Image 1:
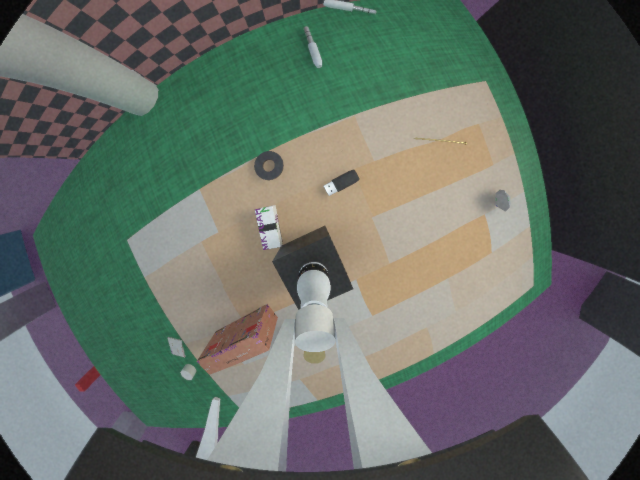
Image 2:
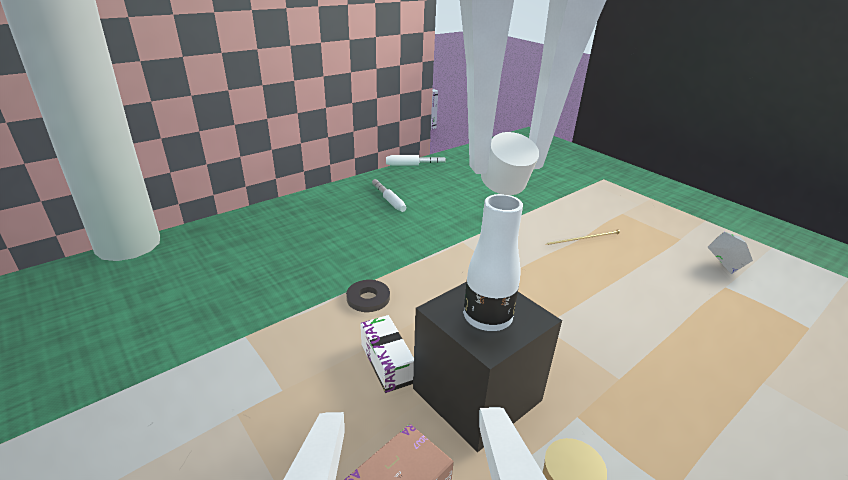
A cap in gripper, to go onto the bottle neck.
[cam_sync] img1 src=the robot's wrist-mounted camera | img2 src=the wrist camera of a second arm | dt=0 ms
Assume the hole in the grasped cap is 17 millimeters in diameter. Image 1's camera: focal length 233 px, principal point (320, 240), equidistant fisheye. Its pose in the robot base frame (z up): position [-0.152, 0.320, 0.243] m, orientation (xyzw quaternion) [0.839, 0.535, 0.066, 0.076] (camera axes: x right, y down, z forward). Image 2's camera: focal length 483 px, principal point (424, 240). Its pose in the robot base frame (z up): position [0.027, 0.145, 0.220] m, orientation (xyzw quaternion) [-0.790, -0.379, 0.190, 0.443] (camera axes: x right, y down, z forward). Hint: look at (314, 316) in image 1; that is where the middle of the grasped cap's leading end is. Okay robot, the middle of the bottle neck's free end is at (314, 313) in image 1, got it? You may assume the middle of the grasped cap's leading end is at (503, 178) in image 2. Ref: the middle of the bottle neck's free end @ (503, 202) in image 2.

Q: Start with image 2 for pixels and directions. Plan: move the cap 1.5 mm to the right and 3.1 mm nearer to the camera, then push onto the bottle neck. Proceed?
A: Not yet. Tilt the cap's rear end 10.1° to the left and 18.1° further from the camera, pivoting on its leading end. Then make that move, and slide it straight on.
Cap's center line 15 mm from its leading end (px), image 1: (315, 339)
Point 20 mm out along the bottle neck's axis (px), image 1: (314, 332)
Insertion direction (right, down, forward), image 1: [-0.03, -0.20, 0.98]
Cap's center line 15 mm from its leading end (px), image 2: (513, 152)
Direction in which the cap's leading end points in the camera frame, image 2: [-0.14, 0.61, 0.78]
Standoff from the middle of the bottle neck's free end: 9.8 mm
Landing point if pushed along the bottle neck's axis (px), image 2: (500, 198)
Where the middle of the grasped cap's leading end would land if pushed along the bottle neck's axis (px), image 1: (314, 307)

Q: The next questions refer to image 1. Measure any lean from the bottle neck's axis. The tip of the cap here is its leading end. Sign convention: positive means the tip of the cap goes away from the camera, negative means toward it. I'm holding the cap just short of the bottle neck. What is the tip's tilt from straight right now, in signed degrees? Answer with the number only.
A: -20.6

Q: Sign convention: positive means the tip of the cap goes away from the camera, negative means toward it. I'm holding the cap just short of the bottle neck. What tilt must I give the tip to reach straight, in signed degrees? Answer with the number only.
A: 20.6
